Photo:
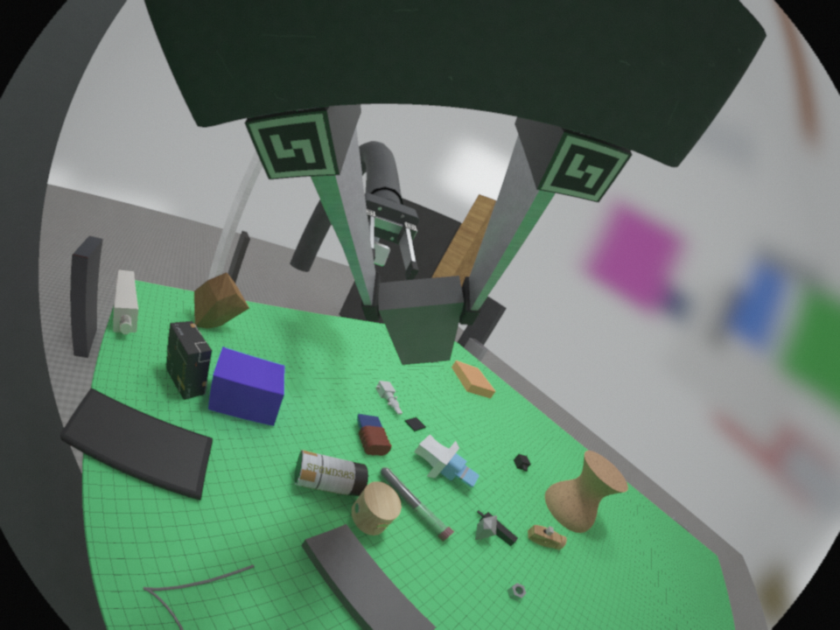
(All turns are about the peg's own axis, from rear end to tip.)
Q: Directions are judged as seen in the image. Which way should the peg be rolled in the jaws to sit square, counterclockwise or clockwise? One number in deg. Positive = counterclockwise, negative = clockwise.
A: -7
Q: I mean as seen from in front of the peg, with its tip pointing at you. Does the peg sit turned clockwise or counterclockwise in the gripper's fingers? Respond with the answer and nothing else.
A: Clockwise
